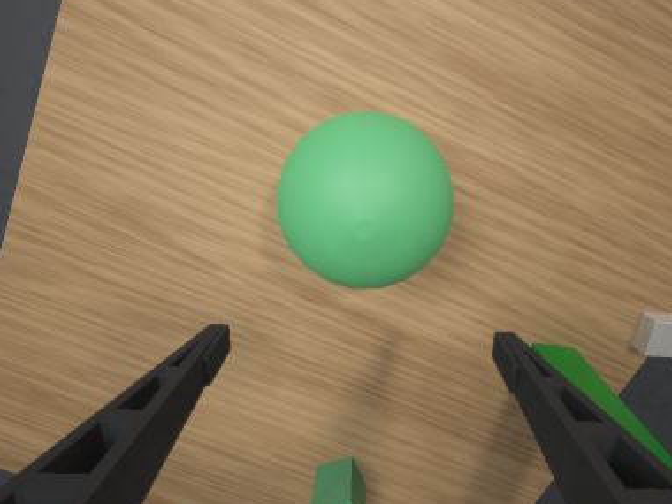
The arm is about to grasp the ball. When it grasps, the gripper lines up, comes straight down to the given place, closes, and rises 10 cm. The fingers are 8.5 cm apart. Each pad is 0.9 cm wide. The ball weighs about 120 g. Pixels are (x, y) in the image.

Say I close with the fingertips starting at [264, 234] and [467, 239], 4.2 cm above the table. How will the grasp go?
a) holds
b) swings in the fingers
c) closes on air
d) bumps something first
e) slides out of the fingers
a
